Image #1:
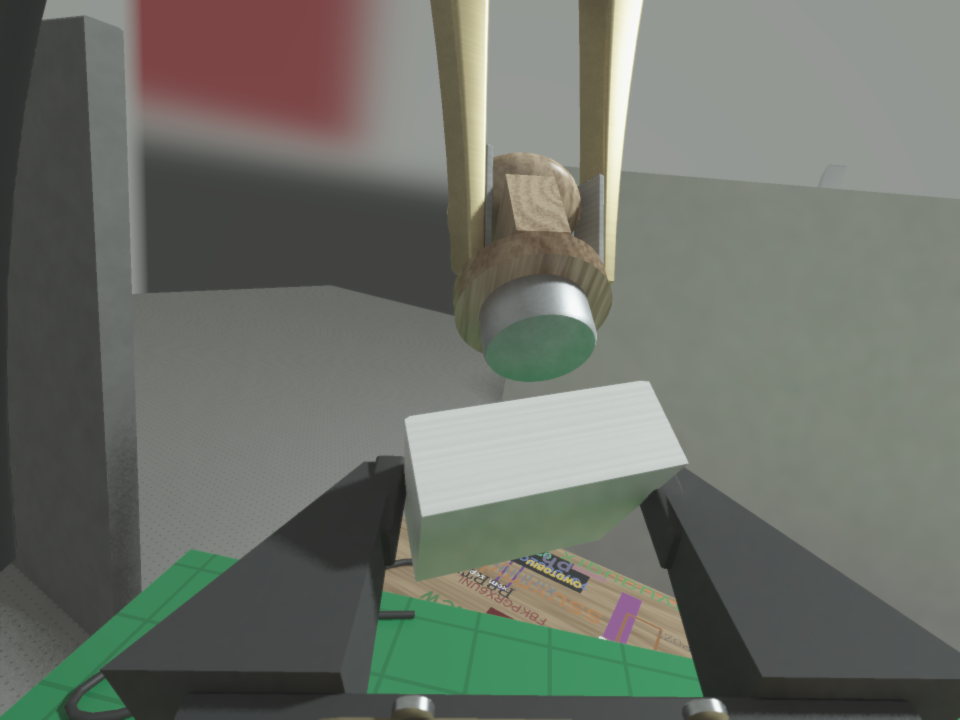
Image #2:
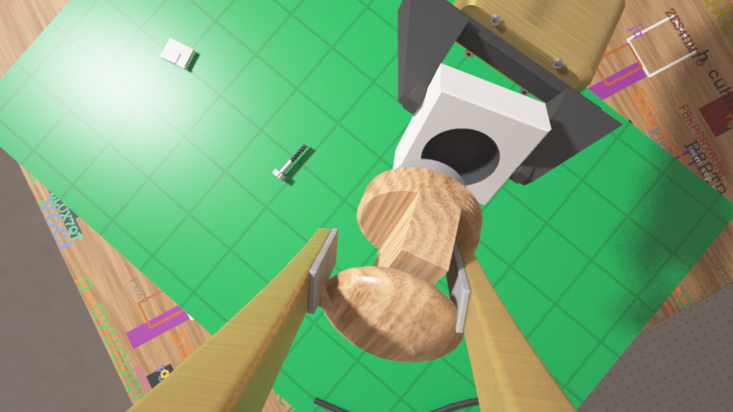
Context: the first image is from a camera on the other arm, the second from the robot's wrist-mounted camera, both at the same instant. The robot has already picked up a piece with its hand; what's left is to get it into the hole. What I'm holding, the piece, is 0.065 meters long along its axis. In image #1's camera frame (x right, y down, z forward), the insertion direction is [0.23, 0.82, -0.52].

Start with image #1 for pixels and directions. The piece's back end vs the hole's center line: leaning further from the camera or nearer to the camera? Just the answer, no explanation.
further
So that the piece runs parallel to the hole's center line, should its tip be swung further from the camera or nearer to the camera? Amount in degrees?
further, 6 degrees
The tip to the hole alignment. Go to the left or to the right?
left
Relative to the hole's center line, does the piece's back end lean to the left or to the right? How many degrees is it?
right, 8 degrees
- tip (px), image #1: (540, 351)
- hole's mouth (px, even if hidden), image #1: (511, 455)
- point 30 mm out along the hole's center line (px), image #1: (481, 350)
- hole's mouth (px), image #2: (459, 159)
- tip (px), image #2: (428, 187)
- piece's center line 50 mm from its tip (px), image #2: (395, 300)
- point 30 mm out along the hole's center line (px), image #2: (460, 211)
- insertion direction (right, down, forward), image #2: [0.13, -0.74, 0.66]
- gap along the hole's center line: 25.7 mm
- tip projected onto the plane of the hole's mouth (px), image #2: (430, 143)
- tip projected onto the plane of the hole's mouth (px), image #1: (573, 440)
